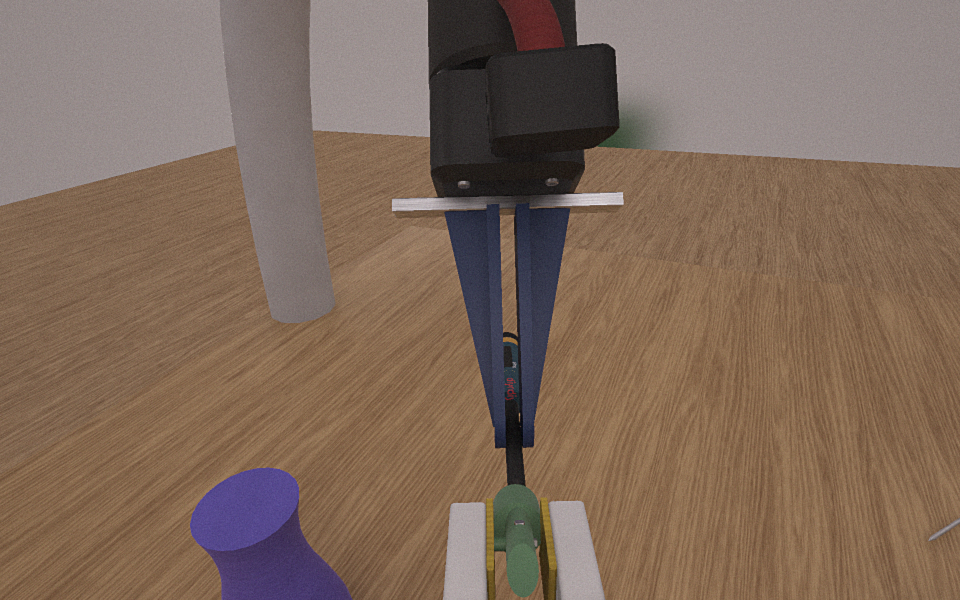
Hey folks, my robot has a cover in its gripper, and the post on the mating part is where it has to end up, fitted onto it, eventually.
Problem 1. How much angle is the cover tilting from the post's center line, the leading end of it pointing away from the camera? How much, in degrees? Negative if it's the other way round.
29
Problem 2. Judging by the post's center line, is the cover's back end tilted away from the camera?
no
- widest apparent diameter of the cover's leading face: 47 px
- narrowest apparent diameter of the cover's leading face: 46 px
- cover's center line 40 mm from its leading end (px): (522, 565)
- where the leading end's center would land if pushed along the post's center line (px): (511, 448)
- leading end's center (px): (515, 507)
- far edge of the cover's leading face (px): (517, 531)
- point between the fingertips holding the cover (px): (516, 527)
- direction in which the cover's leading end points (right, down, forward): [0.03, 0.06, 1.00]
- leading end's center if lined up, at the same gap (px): (521, 551)
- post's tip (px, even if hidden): (516, 489)
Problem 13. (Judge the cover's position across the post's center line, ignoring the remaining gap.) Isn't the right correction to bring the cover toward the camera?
No
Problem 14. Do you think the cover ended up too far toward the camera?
Yes
